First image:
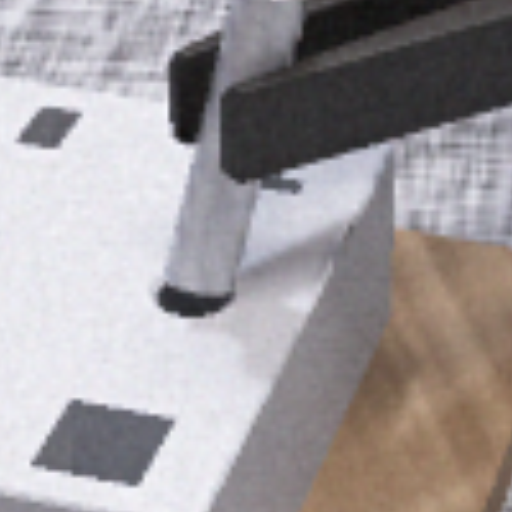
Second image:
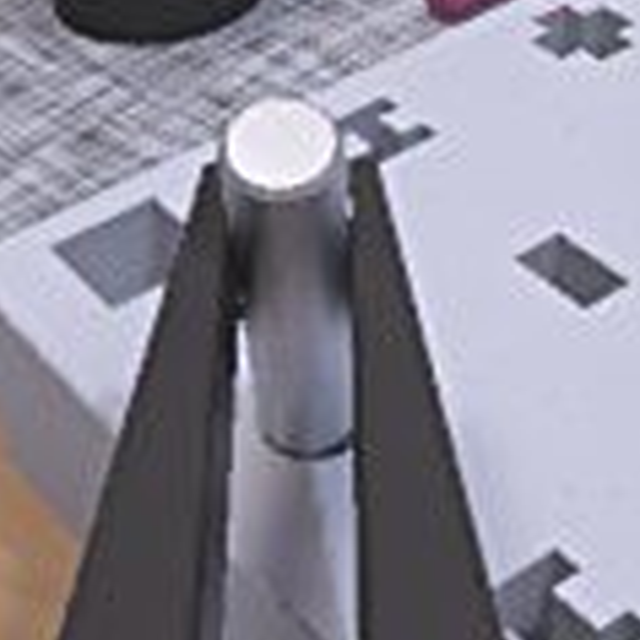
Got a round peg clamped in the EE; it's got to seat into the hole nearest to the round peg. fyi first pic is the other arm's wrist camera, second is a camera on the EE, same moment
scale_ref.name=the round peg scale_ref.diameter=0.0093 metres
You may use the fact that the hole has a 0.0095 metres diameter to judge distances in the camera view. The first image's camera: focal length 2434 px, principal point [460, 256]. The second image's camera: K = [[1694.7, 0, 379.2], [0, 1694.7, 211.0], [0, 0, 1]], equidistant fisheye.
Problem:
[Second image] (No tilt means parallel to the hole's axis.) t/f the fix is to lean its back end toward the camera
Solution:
false

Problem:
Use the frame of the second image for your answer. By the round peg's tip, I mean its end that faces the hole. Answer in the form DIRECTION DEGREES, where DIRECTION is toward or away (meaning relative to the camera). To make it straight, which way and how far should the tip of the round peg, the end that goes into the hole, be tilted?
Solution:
toward 18.2
